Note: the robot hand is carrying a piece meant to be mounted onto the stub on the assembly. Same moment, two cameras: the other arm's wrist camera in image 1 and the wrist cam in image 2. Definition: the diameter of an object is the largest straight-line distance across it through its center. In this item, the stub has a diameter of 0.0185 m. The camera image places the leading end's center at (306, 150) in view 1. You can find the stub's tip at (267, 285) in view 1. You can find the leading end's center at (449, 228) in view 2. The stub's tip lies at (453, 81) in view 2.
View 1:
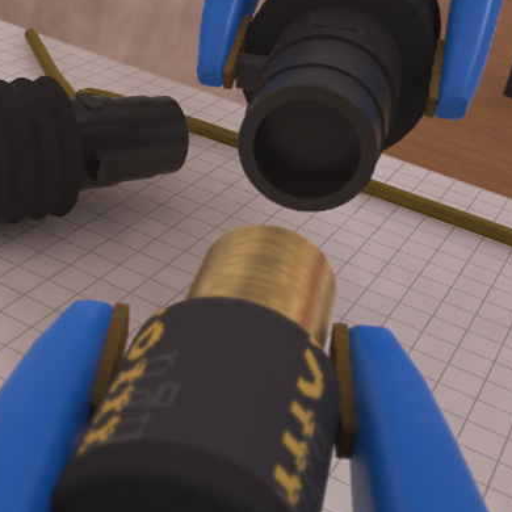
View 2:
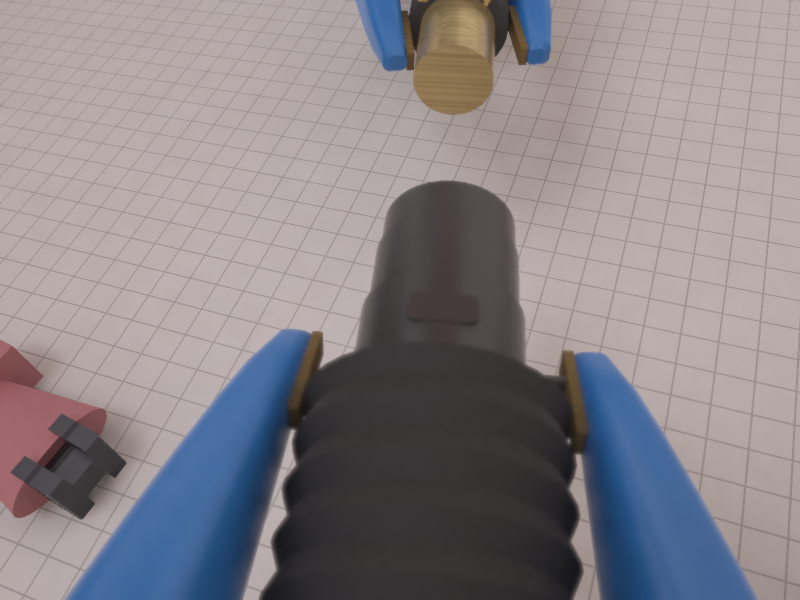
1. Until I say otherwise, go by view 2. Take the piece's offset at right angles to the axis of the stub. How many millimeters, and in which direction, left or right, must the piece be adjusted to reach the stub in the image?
1.6 mm, left

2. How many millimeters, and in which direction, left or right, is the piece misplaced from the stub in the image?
1.6 mm, right

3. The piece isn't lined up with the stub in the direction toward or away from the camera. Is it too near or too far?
Too far

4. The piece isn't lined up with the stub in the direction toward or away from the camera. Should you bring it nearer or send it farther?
Nearer

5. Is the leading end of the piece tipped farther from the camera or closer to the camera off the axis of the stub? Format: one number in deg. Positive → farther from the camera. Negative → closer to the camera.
0.0

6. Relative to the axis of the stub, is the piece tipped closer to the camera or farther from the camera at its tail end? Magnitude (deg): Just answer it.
0.0 degrees
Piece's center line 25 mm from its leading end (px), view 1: (324, 99)
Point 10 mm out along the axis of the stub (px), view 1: (280, 248)
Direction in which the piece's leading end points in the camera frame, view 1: [-0.27, 0.50, -0.83]
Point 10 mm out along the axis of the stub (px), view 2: (450, 108)
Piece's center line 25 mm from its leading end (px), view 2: (441, 334)
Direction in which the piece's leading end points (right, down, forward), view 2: [0.10, -0.78, 0.62]
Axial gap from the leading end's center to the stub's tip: 46.1 mm
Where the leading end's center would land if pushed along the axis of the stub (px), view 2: (459, 85)
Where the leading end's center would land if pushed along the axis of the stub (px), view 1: (254, 289)
